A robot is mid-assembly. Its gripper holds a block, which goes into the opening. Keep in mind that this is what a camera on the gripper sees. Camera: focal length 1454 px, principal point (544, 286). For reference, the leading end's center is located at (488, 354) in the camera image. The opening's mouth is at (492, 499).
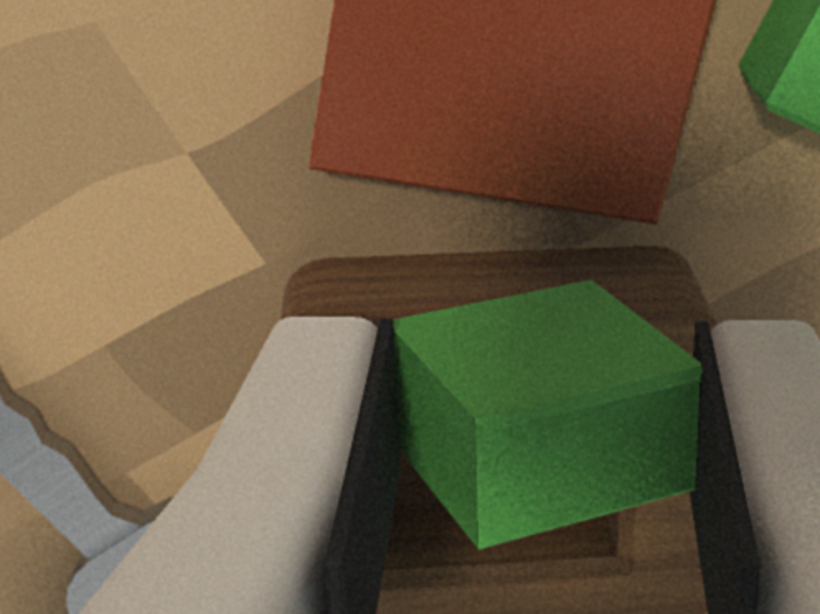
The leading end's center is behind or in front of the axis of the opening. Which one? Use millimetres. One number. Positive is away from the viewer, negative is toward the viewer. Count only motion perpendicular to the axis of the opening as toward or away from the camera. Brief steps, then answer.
Leading end at (488, 354), opening at (492, 499)
Gap along the axis ≈ 4.9 mm
Pushed straight in, it lands at (485, 331)
Its miss has a component of 167.0 px toward the viewer
Scale that way ≈ 8.51 px/mm
Offset = 167.0 / 8.51 = 19.6 mm
So: -19.6

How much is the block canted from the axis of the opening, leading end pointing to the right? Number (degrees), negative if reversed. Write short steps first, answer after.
Leading end at (488, 354)
20 mm back along its center line: (586, 449)
If it were straight, that would be at (506, 468)
The difference has a component of 82.4 px to the right
At about 11.97 px/mm, that's 82.4 / 11.97 = 6.9 mm
Its rear end leans asin(6.9 / 20) = 20° that way, so its leading end points to the left
So: -20

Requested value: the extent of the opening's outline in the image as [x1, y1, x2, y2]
[355, 416, 625, 580]

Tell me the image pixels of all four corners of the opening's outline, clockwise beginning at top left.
(355, 429), (625, 416), (619, 564), (363, 580)

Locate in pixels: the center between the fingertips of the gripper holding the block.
(543, 397)

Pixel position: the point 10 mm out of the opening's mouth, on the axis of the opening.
(499, 556)

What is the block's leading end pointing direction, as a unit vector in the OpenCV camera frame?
[-0.44, -0.36, 0.82]

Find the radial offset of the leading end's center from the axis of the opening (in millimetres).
19.7 mm
